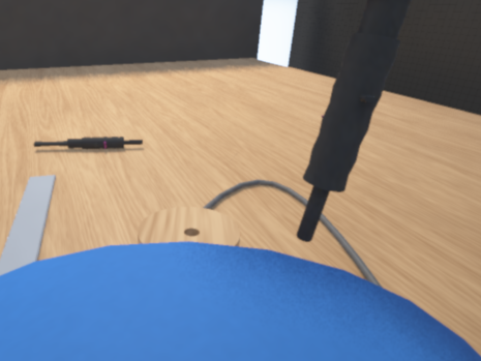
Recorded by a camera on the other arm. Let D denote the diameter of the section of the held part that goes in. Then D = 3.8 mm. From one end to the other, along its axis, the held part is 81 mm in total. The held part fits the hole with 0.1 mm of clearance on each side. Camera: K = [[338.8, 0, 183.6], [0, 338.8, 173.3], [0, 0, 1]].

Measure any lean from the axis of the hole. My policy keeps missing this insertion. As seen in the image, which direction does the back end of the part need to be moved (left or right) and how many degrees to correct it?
Left, 9.6 degrees
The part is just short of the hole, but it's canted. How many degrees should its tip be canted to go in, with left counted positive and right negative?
-9.6°
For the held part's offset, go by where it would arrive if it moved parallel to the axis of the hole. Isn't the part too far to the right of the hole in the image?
Yes
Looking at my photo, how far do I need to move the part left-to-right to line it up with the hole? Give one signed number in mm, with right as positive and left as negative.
-27 mm
